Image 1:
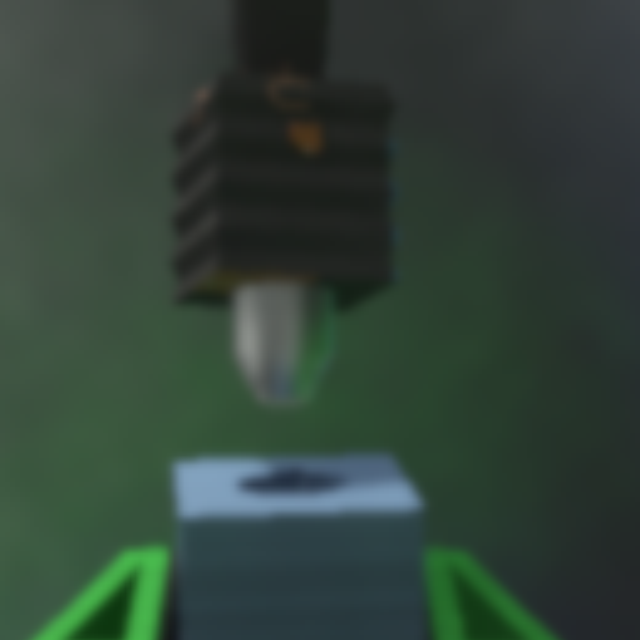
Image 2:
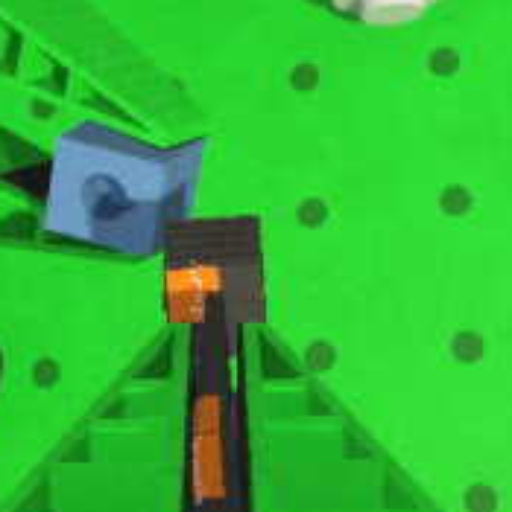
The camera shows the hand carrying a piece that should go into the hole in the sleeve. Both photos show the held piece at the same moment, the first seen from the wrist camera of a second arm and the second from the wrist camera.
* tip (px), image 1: x=283, y=402
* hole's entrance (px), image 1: x=292, y=483
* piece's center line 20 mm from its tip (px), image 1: x=281, y=183
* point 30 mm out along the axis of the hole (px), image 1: x=284, y=98
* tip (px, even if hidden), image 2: x=216, y=240
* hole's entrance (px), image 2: x=103, y=197
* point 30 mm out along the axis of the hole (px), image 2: x=30, y=251
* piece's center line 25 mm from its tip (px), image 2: x=216, y=305
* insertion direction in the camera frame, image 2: [0.27, -0.25, 0.93]
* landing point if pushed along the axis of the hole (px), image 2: x=220, y=235
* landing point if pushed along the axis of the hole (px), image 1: x=284, y=432
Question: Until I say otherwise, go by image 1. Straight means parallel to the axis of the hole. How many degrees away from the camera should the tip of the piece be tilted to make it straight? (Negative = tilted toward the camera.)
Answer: 18.0°
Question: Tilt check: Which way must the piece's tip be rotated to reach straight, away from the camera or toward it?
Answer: The tip must be rotated 18.0° away from the camera.
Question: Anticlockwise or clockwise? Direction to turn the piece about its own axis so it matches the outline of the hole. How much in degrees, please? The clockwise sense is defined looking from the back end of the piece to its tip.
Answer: 13.5° clockwise
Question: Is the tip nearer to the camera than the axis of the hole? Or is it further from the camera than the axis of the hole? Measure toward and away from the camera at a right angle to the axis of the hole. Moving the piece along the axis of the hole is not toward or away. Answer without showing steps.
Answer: further
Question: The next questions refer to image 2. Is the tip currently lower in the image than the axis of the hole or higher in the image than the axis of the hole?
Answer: lower
